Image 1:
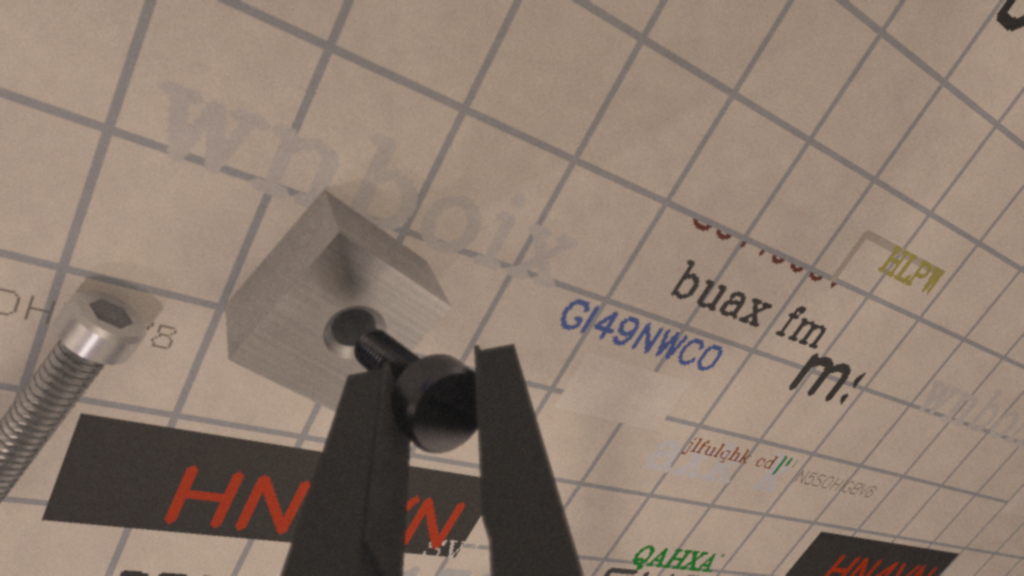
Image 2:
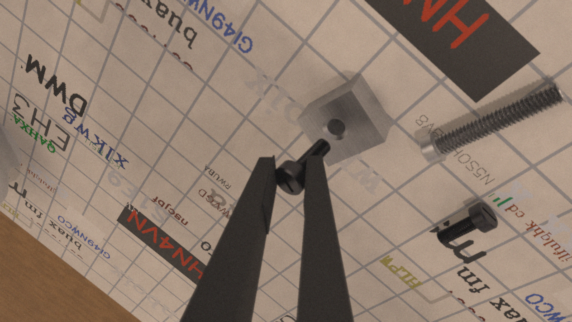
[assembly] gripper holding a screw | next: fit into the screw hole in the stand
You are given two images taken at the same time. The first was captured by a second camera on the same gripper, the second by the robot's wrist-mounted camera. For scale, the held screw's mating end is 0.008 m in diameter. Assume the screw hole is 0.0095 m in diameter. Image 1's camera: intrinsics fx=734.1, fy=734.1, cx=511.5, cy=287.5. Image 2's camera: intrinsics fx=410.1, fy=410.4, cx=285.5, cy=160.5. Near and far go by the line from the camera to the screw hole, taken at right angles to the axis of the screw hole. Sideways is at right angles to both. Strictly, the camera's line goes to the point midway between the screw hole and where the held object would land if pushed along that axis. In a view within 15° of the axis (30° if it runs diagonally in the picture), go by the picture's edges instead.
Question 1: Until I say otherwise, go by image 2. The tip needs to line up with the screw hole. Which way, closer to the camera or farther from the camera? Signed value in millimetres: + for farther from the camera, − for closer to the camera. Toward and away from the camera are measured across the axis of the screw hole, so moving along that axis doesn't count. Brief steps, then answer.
Image 2: tip at (324, 144), screw hole at (335, 128)
Image 1: tip at (372, 347), screw hole at (355, 332)
Let g be the gap along the axis, d the offset away from image 2's camera, and s the offset to the right in image 2
s ≈ -0.6 mm
In image 2 it looks 9.3 mm out along the axis: 0.53 g + 0.85 d = 9.3
In image 1 it looks 3.7 mm out along the axis: 0.57 g - 0.75 d - 0.34 s = 3.7
Solving: g = 11.3 mm, d = 3.9 mm
Answer: -3.9
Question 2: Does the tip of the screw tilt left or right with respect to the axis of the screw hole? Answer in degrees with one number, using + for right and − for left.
11
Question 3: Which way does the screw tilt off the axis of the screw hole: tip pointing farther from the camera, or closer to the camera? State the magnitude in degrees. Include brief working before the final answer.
If it were straight, the screw would be seen about 34° from end-on
It's seen about 49° from end-on
Its tail end leans 49 - 34 = 15° farther from the camera, so its tip points closer to the camera
Answer: 15° closer
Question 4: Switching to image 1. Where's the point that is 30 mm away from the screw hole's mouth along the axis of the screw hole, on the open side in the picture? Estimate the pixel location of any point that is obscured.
(384, 425)
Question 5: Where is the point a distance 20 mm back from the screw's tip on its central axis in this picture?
(419, 386)
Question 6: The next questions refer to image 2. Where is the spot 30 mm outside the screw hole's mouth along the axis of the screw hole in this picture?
(316, 160)
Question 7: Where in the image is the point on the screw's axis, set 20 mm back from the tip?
(300, 168)
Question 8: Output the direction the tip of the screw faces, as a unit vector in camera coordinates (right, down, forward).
[0.59, -0.56, 0.58]
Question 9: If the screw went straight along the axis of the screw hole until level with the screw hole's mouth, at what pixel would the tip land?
(330, 134)
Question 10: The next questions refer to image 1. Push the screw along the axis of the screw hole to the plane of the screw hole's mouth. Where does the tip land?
(361, 316)
